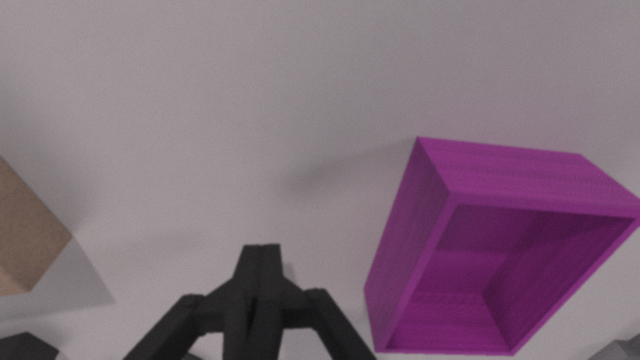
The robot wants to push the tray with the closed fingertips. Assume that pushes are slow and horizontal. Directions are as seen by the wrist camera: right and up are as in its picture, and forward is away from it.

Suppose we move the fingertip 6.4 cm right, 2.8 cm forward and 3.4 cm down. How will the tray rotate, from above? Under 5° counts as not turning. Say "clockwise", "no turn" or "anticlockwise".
anticlockwise

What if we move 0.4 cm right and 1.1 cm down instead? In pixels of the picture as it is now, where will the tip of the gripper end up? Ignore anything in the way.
[272, 282]

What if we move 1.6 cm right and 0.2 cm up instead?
[302, 248]

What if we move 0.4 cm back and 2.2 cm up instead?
[261, 203]

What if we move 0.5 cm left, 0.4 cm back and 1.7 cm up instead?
[249, 215]
